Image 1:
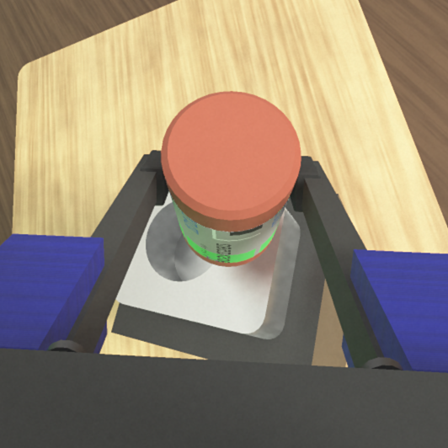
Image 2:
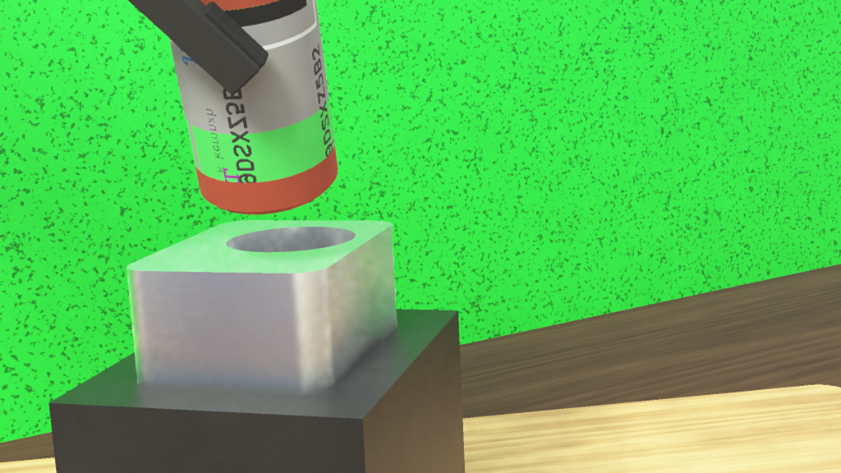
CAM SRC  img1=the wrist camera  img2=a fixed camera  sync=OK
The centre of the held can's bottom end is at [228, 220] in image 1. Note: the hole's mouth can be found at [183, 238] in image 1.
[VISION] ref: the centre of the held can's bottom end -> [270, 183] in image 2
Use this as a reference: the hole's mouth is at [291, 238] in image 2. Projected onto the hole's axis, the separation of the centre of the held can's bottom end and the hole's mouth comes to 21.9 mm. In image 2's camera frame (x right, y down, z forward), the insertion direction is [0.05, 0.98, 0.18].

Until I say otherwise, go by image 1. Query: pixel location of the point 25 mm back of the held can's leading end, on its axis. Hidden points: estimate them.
[228, 201]
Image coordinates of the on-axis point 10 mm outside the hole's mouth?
[174, 233]
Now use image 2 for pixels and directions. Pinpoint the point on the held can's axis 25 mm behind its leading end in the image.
[256, 102]
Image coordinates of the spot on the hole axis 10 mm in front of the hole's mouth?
[289, 206]
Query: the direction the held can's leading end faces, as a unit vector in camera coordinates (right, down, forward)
[0.08, 0.86, 0.51]
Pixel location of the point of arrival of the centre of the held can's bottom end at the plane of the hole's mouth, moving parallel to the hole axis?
[275, 259]
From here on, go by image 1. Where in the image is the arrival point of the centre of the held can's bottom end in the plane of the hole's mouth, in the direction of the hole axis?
[244, 233]
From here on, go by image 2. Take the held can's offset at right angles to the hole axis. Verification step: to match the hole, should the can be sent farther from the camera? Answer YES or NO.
YES
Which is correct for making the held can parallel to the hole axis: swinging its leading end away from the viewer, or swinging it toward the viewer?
toward
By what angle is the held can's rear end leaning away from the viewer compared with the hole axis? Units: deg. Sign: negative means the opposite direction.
-19.6
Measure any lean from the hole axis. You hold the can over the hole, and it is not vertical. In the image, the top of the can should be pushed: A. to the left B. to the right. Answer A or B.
B
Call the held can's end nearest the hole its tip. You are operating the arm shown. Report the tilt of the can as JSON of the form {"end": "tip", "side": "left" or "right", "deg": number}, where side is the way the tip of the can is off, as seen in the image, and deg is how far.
{"end": "tip", "side": "right", "deg": 4.6}
